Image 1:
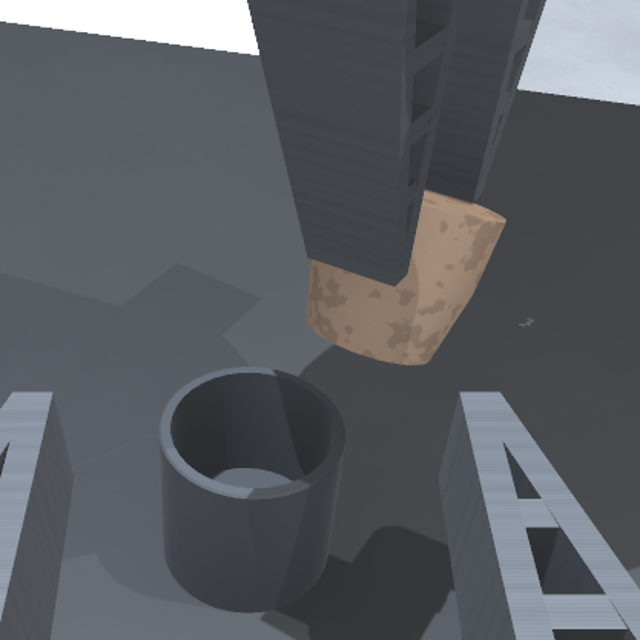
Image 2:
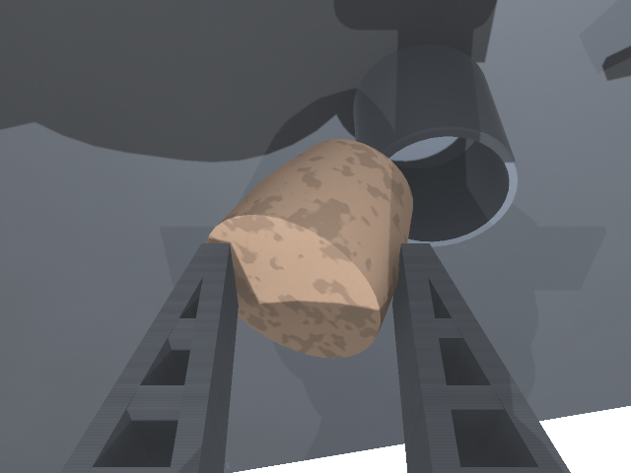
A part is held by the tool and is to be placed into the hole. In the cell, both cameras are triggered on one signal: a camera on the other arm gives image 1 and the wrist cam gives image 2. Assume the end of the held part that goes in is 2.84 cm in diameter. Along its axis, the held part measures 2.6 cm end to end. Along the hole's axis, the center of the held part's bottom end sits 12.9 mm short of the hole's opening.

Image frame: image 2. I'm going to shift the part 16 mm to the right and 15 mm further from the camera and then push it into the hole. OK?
Not yet. Tilt the part's tail end 24° to the right and 6° further from the camera, pivoting on its leading end. Then make that move, and slide it straight in.
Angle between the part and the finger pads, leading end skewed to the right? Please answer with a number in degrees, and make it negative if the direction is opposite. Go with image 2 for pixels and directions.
25
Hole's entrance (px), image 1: (252, 426)
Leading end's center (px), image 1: (368, 338)
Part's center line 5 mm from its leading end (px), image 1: (377, 311)
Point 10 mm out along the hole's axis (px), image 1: (254, 384)
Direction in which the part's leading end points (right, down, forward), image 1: [-0.27, 0.90, 0.34]
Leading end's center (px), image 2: (353, 192)
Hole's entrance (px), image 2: (438, 193)
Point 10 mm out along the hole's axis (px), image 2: (445, 226)
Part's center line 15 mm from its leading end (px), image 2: (319, 245)
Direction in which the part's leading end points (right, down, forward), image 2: [0.42, -0.63, 0.65]
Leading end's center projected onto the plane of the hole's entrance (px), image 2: (350, 149)
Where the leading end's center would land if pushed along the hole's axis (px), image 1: (359, 392)
